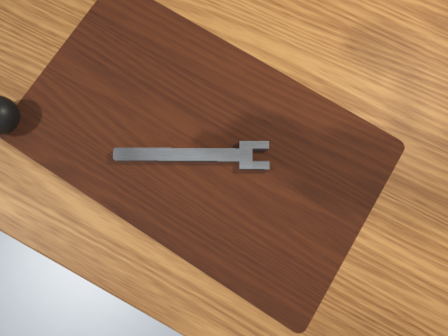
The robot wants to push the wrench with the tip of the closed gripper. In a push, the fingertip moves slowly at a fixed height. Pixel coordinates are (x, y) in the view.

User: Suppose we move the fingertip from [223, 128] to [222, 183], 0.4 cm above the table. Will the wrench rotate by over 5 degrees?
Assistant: Yes
